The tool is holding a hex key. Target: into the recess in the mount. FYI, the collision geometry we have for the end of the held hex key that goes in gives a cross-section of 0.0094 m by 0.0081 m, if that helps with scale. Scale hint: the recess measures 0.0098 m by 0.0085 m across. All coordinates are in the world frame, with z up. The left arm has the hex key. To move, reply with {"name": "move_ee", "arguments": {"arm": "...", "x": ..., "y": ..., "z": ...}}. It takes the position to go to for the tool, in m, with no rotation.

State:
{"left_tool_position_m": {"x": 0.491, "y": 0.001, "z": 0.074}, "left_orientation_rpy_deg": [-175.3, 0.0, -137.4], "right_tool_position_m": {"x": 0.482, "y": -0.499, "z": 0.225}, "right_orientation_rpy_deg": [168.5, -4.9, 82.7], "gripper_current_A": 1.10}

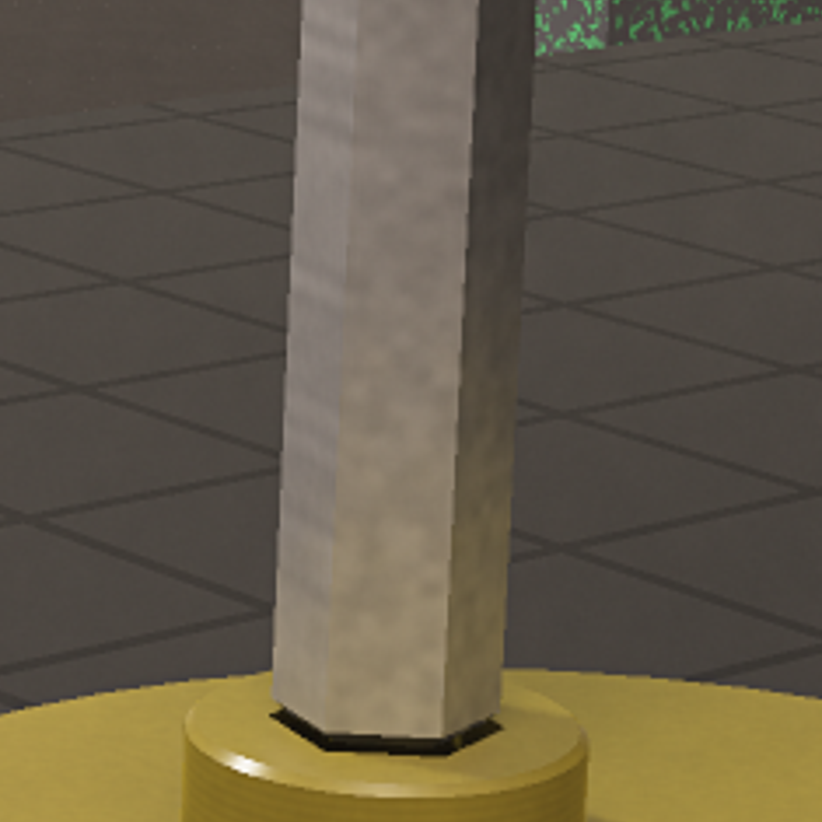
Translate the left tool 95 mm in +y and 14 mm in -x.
{"name": "move_ee", "arguments": {"arm": "left", "x": 0.477, "y": 0.096, "z": 0.074}}
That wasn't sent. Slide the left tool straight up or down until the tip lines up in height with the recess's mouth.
{"name": "move_ee", "arguments": {"arm": "left", "x": 0.491, "y": 0.001, "z": 0.074}}
